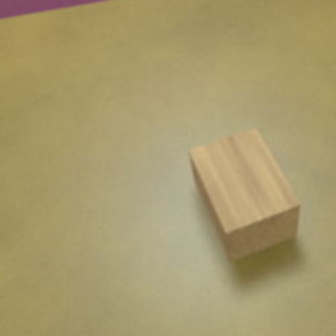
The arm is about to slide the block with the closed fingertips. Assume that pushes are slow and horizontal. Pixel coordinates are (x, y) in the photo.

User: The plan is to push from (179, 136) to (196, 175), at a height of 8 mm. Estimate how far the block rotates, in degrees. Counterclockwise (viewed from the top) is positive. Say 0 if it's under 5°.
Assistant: 11
